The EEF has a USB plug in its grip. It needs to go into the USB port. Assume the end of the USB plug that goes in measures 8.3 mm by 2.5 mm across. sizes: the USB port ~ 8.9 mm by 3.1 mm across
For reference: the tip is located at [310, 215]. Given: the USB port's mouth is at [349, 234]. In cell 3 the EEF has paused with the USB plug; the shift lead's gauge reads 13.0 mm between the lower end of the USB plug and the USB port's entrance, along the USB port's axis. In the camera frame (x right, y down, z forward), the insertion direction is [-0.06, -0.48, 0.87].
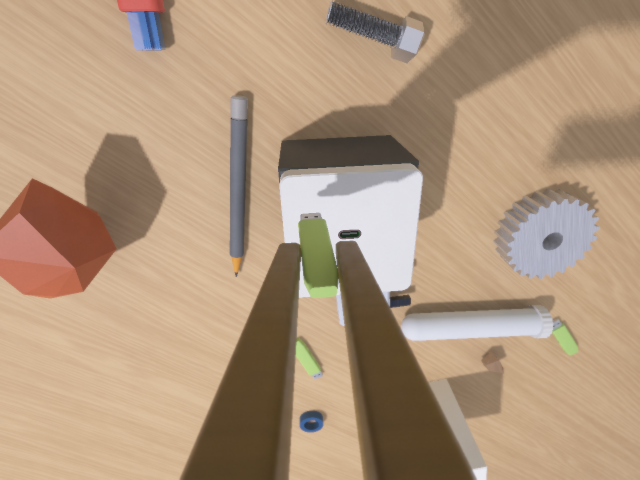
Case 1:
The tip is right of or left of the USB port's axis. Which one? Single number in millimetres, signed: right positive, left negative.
-14.2
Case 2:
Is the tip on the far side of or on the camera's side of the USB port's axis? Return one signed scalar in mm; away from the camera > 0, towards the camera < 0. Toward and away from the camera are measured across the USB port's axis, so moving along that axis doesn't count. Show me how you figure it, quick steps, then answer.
Tip at [310, 215], USB port at [349, 234]
Gap along the axis ≈ 13.0 mm
Pushed straight in, it lands at [309, 202]
Its miss has a component of 39.5 px towards the camera
Scale that way ≈ 2.1 px/mm
Offset = 39.5 / 2.1 = 18.8 mm
So: -18.8
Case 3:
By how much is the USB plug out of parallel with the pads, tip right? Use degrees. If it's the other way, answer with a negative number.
-5
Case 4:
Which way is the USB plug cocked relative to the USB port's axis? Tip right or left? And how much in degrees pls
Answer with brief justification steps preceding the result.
Tip at [310, 215]
30 mm back along its center line: [318, 262]
If it were straight, that would be at [314, 256]
The difference has a component of 2.5 px right
At about 3.21 px/mm, that's 2.5 / 3.21 = 0.8 mm
Its rear end leans asin(0.8 / 30) = 2° that way, so its tip points left
So: Left, 2°
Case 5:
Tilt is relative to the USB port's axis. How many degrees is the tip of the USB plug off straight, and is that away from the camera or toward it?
5°, toward the camera
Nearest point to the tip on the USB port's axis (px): [354, 249]
